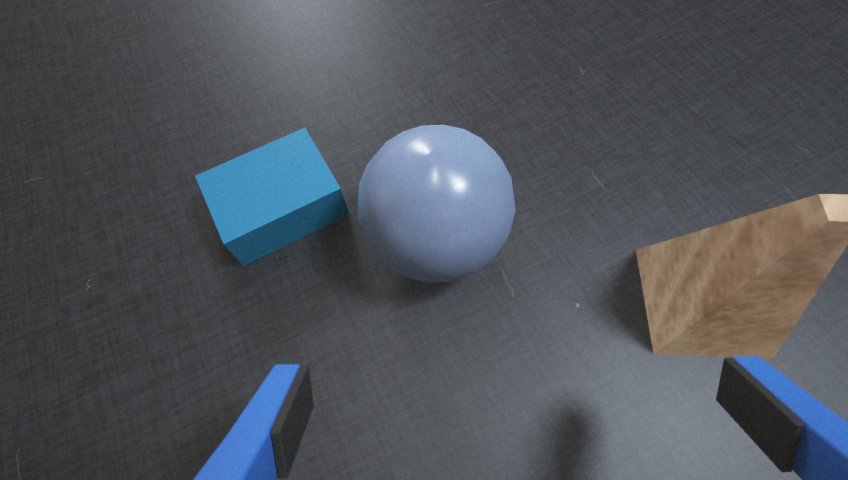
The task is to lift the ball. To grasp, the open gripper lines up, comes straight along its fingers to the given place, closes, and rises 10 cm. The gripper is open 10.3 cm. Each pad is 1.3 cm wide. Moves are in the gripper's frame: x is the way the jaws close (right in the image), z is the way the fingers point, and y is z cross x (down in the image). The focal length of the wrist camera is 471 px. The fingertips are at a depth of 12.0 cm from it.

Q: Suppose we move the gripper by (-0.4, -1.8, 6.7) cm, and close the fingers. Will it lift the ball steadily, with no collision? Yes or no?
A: Yes
